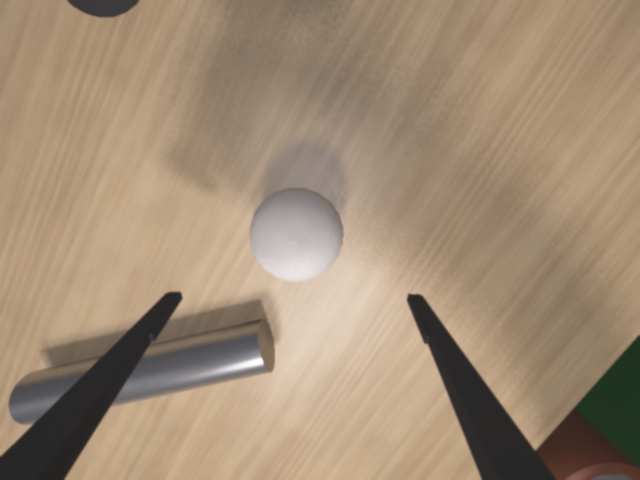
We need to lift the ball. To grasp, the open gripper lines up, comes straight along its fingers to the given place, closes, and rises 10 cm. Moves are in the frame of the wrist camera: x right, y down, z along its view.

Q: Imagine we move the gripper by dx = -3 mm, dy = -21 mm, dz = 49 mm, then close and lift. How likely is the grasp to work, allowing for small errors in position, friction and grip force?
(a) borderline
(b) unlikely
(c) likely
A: c

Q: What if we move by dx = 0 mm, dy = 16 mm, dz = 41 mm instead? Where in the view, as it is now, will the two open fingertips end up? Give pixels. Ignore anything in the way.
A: (216, 307) and (385, 309)

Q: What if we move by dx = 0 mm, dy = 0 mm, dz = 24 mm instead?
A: (204, 285) and (392, 287)

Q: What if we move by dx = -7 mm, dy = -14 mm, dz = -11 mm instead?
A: (152, 264) and (398, 267)

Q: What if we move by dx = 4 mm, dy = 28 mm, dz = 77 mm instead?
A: (241, 313) and (379, 314)

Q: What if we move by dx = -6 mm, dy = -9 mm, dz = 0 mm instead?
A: (168, 273) and (393, 276)

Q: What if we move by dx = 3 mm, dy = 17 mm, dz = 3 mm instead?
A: (191, 332) and (410, 334)

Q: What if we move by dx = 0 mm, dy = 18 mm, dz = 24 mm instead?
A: (204, 319) and (392, 321)
